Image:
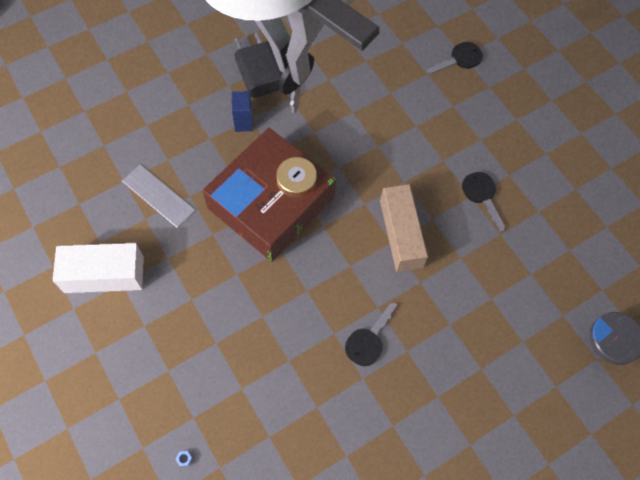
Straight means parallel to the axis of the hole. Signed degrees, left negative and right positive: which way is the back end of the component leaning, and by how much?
+2.7°
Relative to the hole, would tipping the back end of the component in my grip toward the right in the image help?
No
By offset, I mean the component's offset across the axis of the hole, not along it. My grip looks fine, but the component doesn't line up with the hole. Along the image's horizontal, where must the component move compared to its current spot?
To the right of it.
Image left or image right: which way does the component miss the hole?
Image left
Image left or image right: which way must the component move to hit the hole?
Image right
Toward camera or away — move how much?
2 mm away from the camera.
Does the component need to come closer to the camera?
No.
